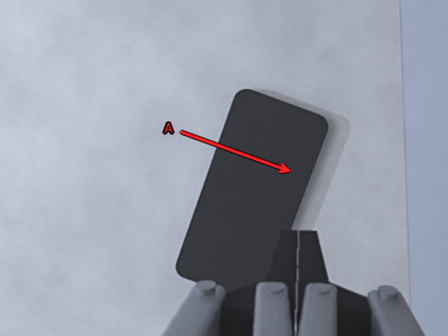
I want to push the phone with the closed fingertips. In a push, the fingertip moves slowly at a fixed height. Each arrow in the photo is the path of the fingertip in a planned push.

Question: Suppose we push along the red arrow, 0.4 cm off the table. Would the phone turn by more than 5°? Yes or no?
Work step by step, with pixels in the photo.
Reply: The push goes from [181, 132] to [288, 170].
In the photo, it goes mostly right.
The center of mass is at [251, 196].
The push's line passes above the center of mass.
Pushing right, above the center of mass, turns it clockwise.
Answer: Yes
